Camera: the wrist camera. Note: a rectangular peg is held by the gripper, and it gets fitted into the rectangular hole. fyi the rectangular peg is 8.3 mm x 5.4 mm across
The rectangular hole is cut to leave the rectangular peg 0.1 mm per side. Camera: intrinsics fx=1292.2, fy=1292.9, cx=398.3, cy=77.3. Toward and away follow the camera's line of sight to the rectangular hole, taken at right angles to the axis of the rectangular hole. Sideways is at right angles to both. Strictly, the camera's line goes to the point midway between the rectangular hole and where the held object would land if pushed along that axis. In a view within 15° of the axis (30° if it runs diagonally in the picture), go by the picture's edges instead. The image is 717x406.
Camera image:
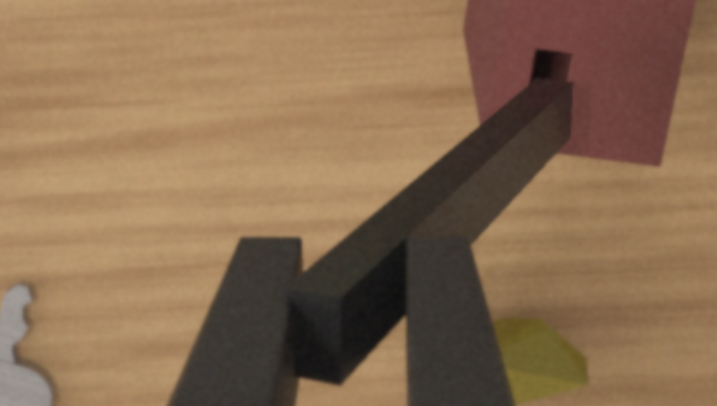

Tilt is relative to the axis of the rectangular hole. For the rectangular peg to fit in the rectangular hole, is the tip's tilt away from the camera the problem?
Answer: Yes
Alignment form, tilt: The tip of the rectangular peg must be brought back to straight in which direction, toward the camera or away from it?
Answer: The tip must be brought back 11.0° toward the camera.
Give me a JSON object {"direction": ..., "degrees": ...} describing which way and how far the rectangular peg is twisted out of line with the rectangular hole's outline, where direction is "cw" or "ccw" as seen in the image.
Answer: {"direction": "ccw", "degrees": 7.8}
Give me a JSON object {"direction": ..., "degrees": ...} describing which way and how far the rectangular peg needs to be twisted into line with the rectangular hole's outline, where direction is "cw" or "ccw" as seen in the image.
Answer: {"direction": "cw", "degrees": 7.8}
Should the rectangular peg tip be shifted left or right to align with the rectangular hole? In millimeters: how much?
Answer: right, 1.0 mm
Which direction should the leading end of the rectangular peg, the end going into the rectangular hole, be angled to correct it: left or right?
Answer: left
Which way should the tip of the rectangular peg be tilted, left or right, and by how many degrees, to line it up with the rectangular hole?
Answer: Left, 18.9 degrees
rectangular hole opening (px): (549, 78)
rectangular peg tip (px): (553, 108)
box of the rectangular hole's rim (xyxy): [526, 49, 572, 106]
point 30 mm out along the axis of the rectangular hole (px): (574, 145)
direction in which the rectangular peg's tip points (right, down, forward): [0.37, -0.22, 0.90]
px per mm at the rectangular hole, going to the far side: 6.2
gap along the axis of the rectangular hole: 14.5 mm
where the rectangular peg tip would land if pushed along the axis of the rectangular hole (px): (542, 78)
